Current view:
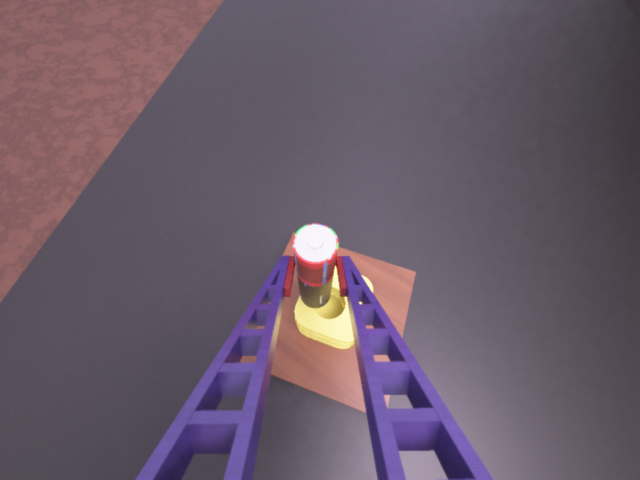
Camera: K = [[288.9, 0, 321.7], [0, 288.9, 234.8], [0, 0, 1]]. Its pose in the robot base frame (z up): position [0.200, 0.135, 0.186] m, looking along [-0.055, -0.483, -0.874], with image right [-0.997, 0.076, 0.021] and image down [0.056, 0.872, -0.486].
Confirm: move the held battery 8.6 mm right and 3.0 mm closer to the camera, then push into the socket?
Yes. It's already straight, so go ahead.
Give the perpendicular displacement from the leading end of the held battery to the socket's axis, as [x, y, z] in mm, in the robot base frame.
[-8.1, 4.2, 0.0]
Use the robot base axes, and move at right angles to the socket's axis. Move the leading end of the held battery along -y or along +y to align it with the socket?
+y
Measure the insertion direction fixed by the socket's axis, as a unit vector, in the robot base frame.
[0.00, 0.00, -1.00]
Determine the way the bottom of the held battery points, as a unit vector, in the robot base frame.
[0.00, 0.00, -1.00]
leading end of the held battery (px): [315, 293]
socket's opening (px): [329, 302]
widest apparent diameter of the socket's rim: 33 px
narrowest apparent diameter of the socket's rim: 32 px
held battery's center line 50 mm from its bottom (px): [315, 258]
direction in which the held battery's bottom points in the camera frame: [-0.02, 0.49, 0.87]
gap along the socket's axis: 6.3 mm
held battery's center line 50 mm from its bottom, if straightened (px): [315, 258]
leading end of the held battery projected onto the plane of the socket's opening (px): [315, 296]
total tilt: 0°
